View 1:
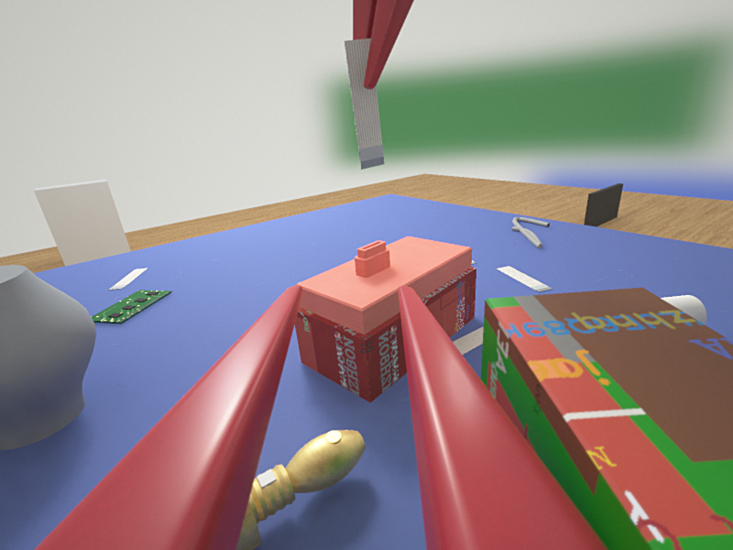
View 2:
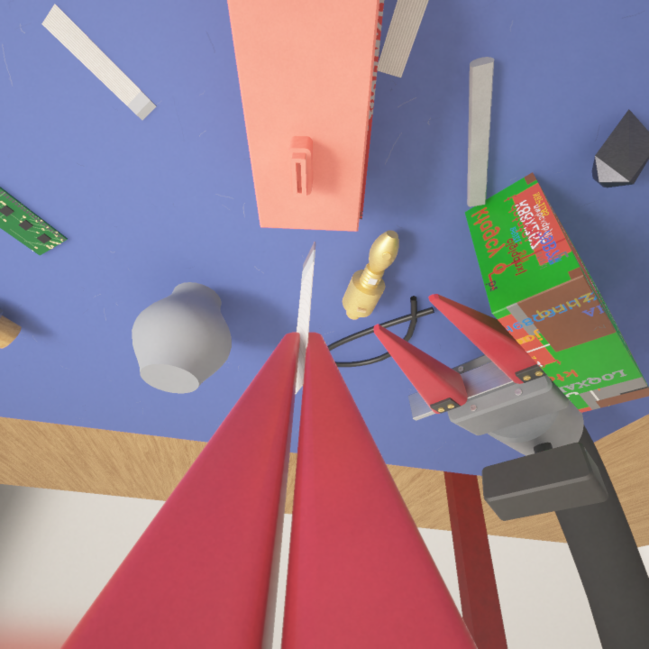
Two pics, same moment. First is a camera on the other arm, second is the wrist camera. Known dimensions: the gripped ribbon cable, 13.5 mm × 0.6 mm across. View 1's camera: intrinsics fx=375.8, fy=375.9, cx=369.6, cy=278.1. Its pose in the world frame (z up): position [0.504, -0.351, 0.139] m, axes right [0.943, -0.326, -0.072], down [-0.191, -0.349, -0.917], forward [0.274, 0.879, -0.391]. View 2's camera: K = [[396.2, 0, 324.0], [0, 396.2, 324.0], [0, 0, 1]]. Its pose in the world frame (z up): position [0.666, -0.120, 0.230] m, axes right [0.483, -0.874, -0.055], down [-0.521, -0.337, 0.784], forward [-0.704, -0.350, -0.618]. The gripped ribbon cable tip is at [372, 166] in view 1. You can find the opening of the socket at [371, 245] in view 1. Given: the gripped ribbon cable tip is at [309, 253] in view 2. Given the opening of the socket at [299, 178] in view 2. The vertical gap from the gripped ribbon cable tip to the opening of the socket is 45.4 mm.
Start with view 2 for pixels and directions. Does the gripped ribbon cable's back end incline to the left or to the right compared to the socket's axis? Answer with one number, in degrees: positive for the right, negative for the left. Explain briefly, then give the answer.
Tip at [309, 253]
50 mm back along its center line: [298, 371]
If it were straight, that would be at [296, 364]
The difference has a component of 3.7 px to the right
At about 3.25 px/mm, that's 3.7 / 3.25 = 1.1 mm
Its back end leans asin(1.1 / 50) = 1° that way, so its tip points to the left
Final answer: 1
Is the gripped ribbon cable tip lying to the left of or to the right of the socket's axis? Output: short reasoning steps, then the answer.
Tip at [309, 253], socket at [299, 178]
Gap along the axis ≈ 45.4 mm
Pushed straight in, it lands at [317, 185]
Its miss has a component of 18.9 px to the right
Scale that way ≈ 2.23 px/mm
Offset = 18.9 / 2.23 = 8.5 mm
Final answer: Right
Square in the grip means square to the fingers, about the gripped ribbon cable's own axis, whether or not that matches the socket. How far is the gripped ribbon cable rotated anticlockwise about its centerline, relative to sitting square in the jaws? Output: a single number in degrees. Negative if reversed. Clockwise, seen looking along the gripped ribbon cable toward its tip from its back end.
-21
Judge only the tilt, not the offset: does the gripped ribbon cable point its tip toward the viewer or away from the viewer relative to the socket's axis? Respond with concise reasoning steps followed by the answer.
If it were straight, the gripped ribbon cable would be seen about 42° from end-on
It's seen about 47° from end-on
Its back end leans 47 - 42 = 5° away from the viewer, so its tip points toward the viewer
Final answer: Toward
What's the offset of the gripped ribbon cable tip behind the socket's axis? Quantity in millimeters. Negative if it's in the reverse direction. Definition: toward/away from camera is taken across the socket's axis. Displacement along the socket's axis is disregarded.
1.9
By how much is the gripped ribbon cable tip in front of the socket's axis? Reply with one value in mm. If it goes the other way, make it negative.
-1.9
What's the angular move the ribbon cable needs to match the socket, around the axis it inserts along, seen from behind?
20 degrees counterclockwise
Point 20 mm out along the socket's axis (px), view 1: [369, 211]
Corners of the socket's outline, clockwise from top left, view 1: [361, 248], [378, 241], [381, 242], [364, 249]
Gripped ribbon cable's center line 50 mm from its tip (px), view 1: [359, 56]
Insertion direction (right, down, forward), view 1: [0.07, 0.92, 0.39]
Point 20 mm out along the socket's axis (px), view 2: [294, 205]
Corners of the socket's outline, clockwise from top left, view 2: [296, 163], [300, 163], [301, 193], [297, 193]
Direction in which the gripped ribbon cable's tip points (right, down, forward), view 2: [0.05, -0.84, 0.55]
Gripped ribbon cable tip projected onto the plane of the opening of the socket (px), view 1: [378, 249]
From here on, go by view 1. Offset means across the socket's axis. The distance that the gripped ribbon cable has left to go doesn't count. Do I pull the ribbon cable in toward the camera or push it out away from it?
Push it out away from the camera, 7.8 mm.
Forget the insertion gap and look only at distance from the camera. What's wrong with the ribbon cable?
Too close to the camera.
